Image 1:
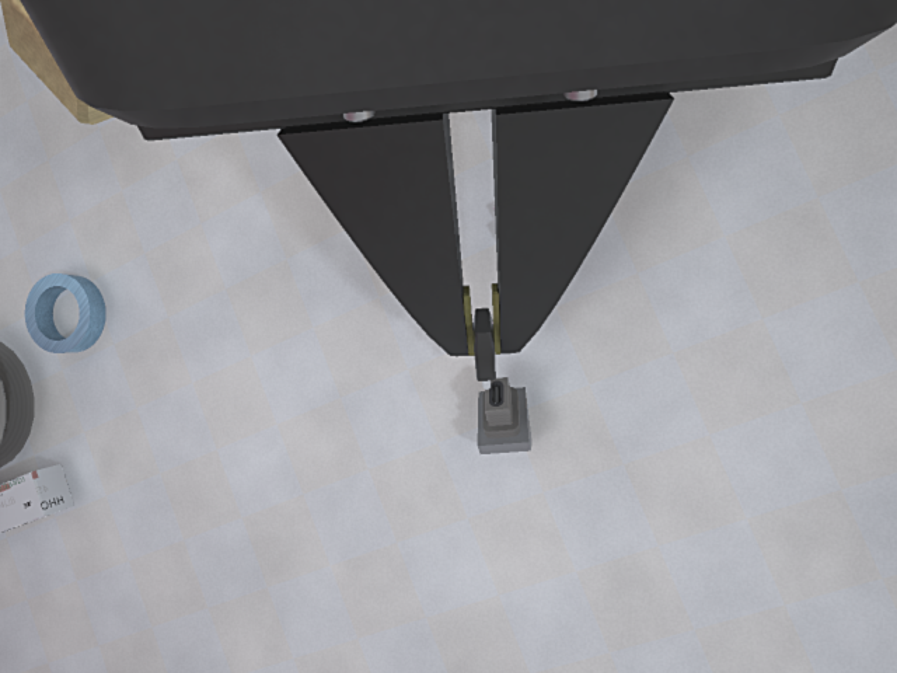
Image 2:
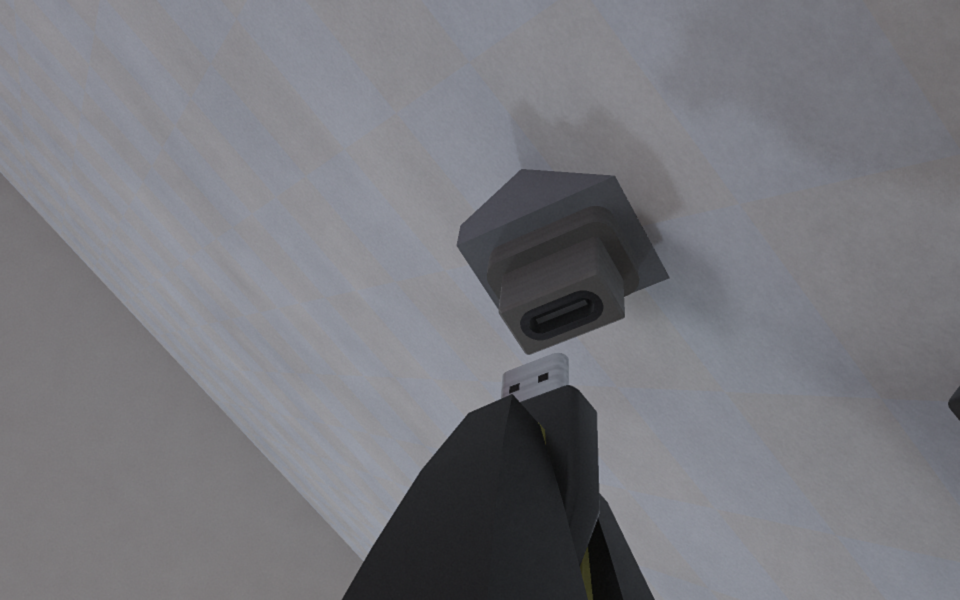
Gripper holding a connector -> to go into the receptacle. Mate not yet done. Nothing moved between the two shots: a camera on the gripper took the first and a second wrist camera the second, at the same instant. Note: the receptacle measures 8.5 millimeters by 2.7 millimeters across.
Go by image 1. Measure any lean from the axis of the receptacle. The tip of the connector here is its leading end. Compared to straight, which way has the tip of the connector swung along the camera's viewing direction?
Away from the camera
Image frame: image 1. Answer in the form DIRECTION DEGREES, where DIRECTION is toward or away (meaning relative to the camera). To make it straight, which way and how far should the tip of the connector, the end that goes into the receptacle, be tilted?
toward 4.7
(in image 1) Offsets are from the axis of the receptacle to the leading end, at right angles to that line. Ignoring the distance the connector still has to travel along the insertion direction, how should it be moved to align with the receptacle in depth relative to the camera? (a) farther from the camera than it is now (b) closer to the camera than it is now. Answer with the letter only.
a
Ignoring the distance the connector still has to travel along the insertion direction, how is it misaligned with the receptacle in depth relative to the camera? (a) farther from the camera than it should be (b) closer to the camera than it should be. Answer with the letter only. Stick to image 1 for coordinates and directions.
b
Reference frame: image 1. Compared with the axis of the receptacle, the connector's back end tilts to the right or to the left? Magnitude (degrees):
right, 7.2 degrees
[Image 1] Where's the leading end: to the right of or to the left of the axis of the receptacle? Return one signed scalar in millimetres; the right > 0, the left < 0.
-1.9
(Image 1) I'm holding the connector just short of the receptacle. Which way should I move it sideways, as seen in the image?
Right.
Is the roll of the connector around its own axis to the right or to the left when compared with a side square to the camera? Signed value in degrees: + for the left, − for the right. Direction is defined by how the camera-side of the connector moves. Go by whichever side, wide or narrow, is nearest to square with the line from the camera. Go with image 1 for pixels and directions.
0.1
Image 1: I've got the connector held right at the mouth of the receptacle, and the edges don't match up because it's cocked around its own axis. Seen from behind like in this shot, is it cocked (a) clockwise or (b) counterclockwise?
b
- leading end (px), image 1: (486, 378)
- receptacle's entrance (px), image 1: (496, 393)
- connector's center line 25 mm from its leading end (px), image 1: (482, 322)
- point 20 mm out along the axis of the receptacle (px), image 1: (485, 351)
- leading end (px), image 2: (535, 367)
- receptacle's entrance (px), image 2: (561, 315)
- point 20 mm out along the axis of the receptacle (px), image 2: (557, 427)
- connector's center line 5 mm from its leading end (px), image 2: (534, 401)
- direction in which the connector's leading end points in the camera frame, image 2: [0.06, -0.69, 0.73]
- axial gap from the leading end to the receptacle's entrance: 10.4 mm
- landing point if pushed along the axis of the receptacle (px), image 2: (538, 313)
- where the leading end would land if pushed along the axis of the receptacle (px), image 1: (491, 399)
